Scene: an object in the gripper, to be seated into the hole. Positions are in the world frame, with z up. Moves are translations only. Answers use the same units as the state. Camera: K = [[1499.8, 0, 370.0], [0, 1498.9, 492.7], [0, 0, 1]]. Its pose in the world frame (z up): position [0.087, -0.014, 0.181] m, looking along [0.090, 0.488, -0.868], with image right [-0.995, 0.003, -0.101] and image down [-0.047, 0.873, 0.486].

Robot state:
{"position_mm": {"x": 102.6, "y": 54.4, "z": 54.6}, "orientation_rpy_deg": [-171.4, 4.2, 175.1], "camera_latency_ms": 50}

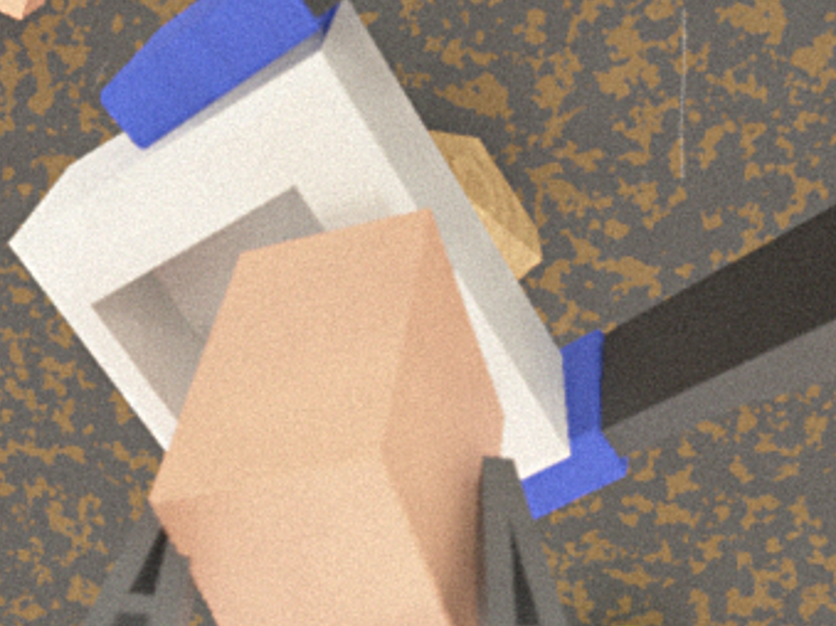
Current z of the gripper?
54.6
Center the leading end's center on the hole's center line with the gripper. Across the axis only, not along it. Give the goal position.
{"x": 114.2, "y": 60.5, "z": 54.8}
